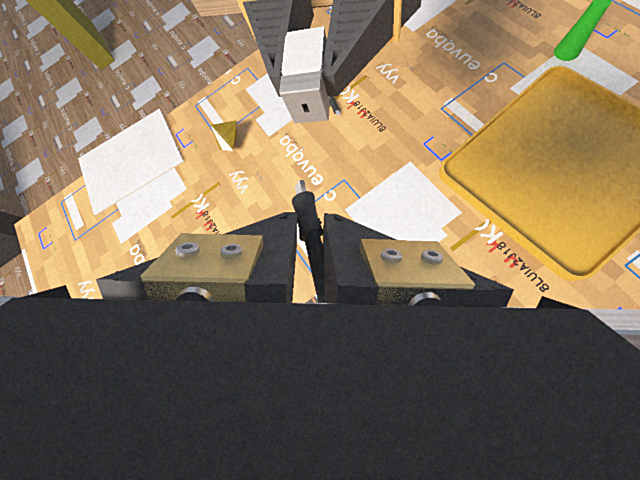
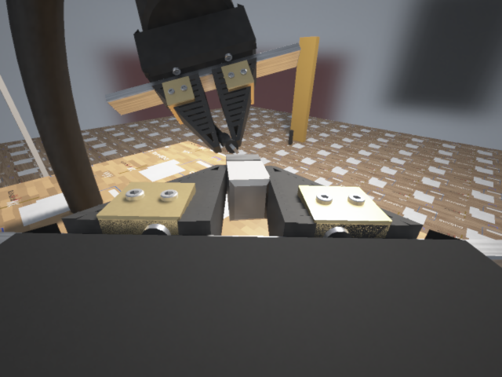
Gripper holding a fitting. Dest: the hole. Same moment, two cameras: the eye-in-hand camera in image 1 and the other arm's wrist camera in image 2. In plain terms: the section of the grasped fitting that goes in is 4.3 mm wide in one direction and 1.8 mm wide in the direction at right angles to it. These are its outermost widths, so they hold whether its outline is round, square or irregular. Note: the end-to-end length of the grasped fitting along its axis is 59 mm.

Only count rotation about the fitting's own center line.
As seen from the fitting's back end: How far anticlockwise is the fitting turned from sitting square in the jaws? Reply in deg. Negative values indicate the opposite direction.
-22.2

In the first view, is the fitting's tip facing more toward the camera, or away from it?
away
